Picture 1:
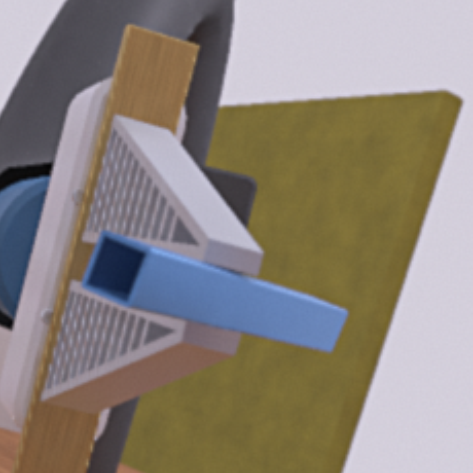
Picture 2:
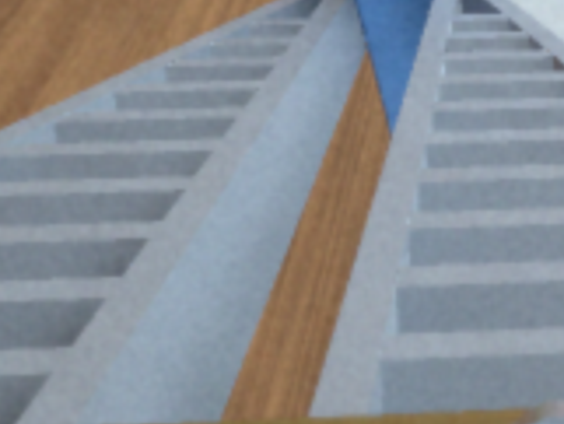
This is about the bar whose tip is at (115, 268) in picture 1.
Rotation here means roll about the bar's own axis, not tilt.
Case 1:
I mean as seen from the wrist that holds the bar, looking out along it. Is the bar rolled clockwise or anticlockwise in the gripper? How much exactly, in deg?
Anticlockwise, 7°
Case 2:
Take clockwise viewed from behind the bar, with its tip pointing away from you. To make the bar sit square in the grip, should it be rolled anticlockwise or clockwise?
Clockwise
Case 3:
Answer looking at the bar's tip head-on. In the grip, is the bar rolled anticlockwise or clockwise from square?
Clockwise
